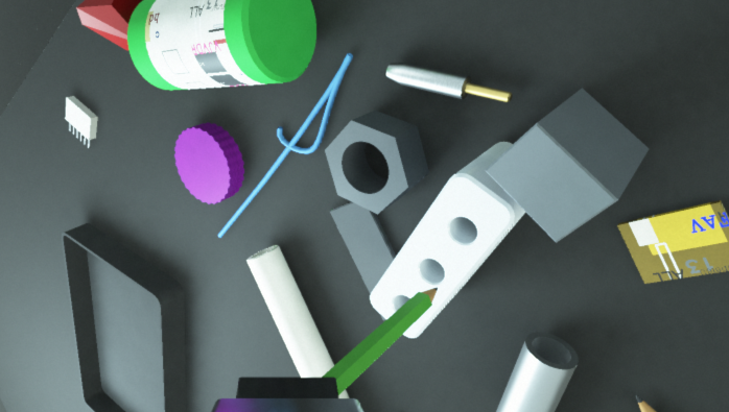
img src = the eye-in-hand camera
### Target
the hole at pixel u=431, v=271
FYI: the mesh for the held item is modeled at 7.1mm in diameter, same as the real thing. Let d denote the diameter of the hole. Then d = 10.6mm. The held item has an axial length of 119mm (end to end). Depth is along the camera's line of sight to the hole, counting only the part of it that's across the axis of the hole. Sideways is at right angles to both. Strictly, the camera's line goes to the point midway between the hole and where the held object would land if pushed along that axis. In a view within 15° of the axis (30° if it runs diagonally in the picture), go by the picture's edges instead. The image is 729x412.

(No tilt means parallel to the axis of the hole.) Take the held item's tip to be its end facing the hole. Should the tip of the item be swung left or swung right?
It should be swung left.
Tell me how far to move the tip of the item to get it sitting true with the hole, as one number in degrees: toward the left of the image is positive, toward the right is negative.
2°
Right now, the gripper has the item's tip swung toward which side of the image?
Right
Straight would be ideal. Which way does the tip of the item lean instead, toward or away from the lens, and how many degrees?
Away from the lens, 2°
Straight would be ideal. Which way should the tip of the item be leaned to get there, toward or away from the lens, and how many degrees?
Toward the lens, 2°
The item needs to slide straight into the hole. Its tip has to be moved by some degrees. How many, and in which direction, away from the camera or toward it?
2 degrees, toward the camera.
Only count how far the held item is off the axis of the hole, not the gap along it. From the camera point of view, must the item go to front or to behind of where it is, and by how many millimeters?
To behind, 10.8 mm
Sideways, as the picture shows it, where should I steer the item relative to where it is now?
Further left
